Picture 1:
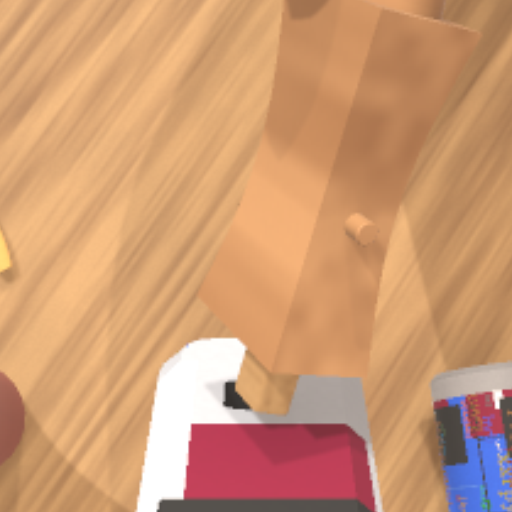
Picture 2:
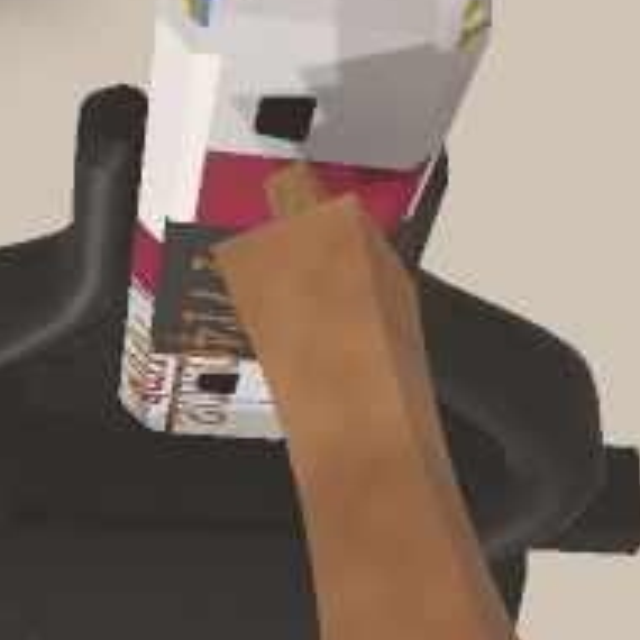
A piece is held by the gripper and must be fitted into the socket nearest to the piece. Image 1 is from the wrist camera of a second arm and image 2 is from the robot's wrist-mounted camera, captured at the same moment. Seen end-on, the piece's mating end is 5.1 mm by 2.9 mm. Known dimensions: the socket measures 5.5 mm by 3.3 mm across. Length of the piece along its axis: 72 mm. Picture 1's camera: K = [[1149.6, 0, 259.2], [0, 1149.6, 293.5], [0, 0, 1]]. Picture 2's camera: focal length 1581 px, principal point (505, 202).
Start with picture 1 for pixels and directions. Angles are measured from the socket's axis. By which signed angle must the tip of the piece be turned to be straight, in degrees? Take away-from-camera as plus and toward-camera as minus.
+6°
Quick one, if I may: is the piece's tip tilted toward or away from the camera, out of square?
Toward
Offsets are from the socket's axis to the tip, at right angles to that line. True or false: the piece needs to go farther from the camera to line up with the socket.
True
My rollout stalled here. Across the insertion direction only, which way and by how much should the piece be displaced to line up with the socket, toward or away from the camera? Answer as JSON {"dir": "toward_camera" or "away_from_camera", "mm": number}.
{"dir": "away_from_camera", "mm": 4.5}
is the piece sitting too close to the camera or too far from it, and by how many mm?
too close to the camera, 4.5 mm
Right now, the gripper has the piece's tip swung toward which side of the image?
Left
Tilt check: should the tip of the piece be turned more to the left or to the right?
right
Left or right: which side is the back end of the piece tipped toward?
Right
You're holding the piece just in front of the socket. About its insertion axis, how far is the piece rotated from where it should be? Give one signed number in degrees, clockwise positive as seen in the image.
-26°
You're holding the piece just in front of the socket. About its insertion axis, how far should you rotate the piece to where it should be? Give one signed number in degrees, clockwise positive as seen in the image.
+26°
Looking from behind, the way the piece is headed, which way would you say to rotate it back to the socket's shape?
Clockwise.
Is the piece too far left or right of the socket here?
right
